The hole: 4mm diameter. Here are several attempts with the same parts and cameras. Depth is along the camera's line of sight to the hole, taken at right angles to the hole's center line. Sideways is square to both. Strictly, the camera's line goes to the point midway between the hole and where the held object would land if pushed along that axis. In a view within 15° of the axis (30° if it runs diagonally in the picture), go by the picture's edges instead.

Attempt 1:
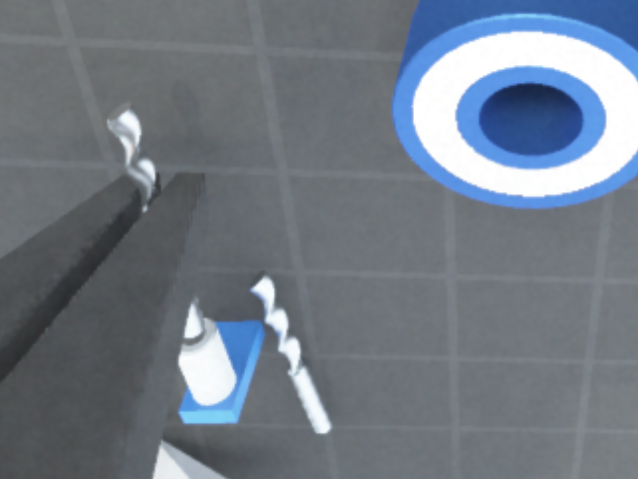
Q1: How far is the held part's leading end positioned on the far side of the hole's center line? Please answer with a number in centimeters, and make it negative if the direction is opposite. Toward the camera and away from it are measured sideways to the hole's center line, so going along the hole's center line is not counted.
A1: -0.1
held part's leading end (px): (193, 328)
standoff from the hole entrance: 0.3 cm

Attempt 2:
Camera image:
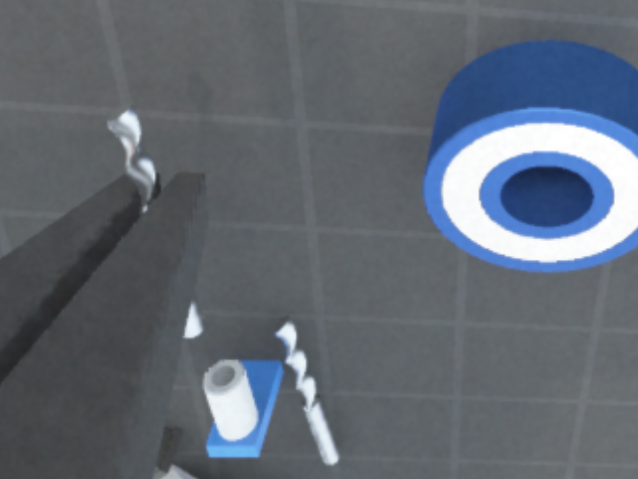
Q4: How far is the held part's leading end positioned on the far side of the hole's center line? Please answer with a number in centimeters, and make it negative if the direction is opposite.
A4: -0.4
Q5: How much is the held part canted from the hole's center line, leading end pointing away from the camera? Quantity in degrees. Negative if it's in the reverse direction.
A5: 0.0
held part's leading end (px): (193, 328)
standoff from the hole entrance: 2.2 cm

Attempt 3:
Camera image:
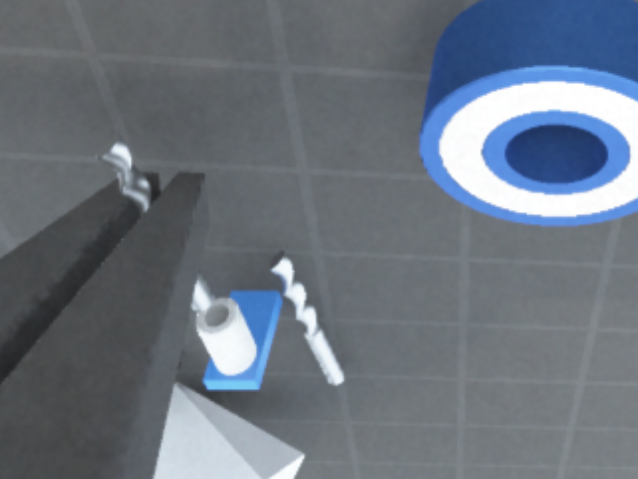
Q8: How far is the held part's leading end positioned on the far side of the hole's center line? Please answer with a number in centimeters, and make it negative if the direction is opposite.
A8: 0.1
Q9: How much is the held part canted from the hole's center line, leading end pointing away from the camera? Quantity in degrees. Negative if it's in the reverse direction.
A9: 3.3
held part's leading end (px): (203, 301)
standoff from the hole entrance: 0.5 cm

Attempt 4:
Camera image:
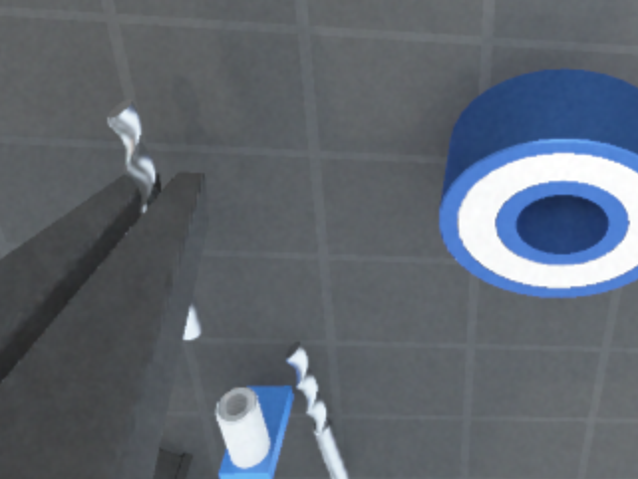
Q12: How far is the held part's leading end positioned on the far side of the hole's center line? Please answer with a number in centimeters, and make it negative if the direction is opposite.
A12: -0.1
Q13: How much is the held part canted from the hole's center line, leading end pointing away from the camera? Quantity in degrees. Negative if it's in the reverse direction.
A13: -0.8
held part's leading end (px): (191, 330)
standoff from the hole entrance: 2.6 cm

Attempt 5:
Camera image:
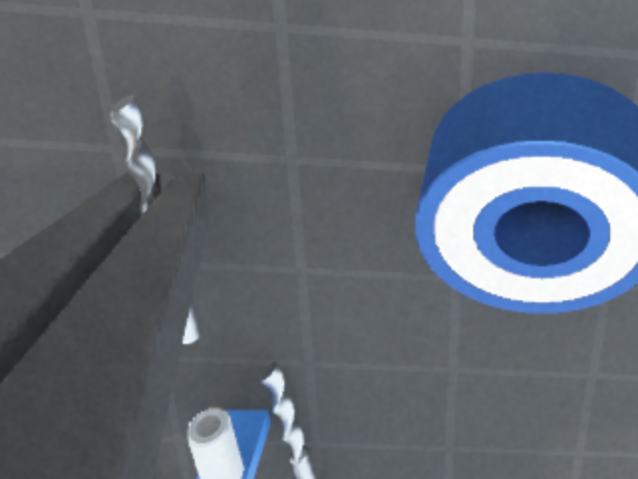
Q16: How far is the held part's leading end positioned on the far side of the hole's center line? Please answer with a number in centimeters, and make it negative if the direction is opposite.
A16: 0.0
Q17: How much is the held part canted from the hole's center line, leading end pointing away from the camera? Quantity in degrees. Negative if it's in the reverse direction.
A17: 0.0
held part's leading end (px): (189, 334)
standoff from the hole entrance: 2.4 cm

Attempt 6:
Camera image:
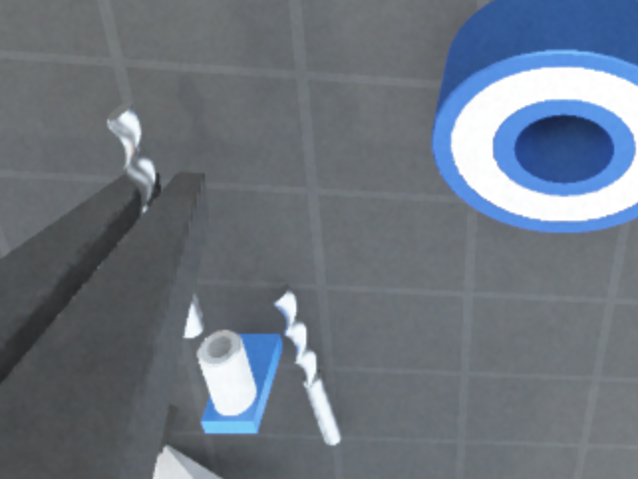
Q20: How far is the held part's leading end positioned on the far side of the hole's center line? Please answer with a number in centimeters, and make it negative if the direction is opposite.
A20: -0.1
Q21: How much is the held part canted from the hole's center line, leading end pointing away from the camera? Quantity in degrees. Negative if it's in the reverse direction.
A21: 0.0
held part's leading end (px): (193, 328)
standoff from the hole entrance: 0.9 cm

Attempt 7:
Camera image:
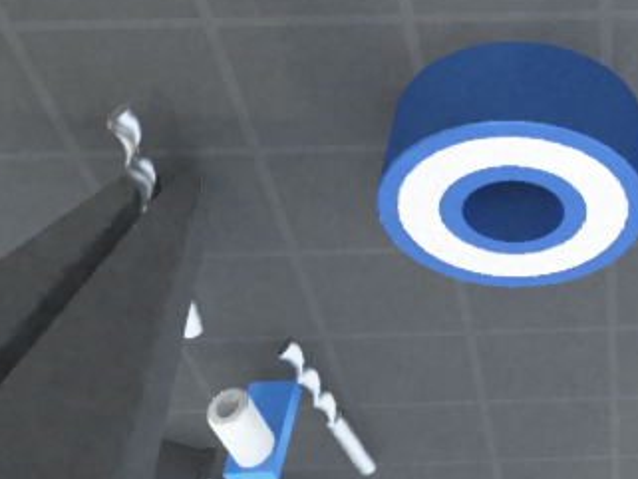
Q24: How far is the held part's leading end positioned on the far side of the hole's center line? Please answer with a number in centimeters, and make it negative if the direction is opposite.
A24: 0.2
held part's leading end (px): (193, 328)
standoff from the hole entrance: 2.1 cm

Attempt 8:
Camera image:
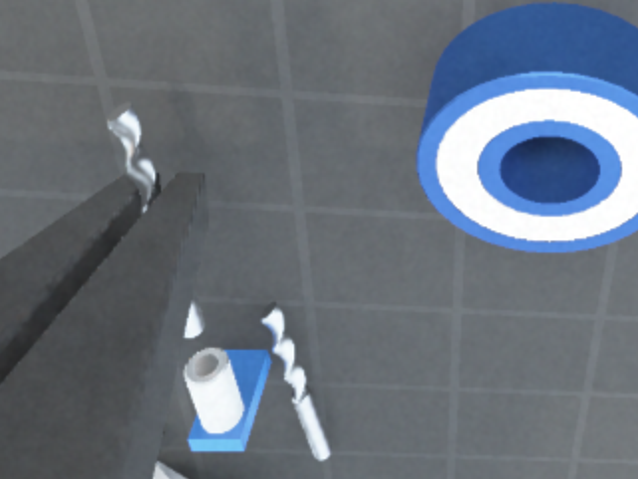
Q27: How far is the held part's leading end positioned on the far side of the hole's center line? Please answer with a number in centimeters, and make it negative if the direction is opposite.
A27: 0.0
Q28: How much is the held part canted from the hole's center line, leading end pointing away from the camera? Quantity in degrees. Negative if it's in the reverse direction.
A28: 0.0
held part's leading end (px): (193, 328)
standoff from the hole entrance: 1.1 cm
